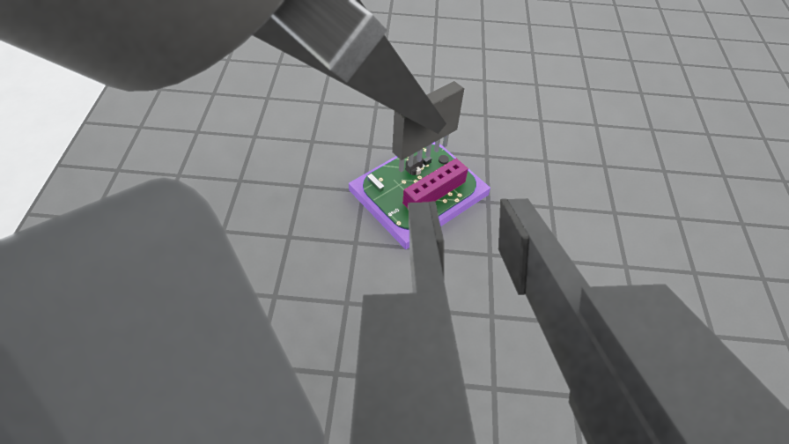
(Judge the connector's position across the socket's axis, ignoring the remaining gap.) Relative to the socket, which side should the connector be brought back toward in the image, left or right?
Right
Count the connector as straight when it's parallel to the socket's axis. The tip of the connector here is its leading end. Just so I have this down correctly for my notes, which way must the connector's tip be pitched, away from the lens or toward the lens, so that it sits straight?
Away
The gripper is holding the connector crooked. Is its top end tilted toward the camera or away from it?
away
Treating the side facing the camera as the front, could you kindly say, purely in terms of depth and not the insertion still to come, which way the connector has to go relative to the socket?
Toward the back
